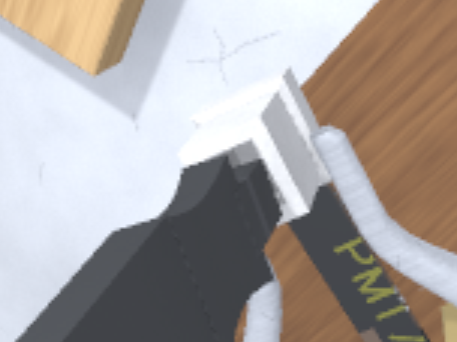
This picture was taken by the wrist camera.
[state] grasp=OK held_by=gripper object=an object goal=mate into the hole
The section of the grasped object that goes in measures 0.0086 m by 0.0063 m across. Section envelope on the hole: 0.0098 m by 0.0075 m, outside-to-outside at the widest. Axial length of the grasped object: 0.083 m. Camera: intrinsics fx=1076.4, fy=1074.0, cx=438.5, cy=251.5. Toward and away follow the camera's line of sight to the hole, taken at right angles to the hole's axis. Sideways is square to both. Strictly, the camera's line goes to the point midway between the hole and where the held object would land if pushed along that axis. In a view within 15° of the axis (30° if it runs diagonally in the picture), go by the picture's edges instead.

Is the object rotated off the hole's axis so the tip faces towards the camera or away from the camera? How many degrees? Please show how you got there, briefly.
If it were straight, the object would be seen about 19° from end-on
It's seen about 17° from end-on
Its tail end leans 19 - 17 = 2° towards the camera, so its tip points away from the camera
Final answer: away, 2 deg
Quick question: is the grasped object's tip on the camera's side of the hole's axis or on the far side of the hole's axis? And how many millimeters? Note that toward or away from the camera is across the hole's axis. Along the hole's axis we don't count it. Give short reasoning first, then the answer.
Tip at (252, 192), hole at (243, 183)
Gap along the axis ≈ 0.4 mm
Pushed straight in, it lands at (252, 191)
Its miss has a component of 3.1 px away from the camera
Scale that way ≈ 6.62 px/mm
Offset = 3.1 / 6.62 = 0.5 mm
Final answer: far side, 0.5 mm
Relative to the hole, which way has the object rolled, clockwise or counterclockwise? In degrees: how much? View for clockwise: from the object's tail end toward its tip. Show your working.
Across its tip, its midline runs from (242, 165) to (262, 218)
Matched to the hole, that would run from (239, 166) to (265, 217)
So it's rolled about 7° clockwise
Final answer: clockwise, 7 deg
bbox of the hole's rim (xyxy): [204, 142, 282, 223]
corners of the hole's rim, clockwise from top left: (204, 163), (251, 142), (282, 202), (236, 223)
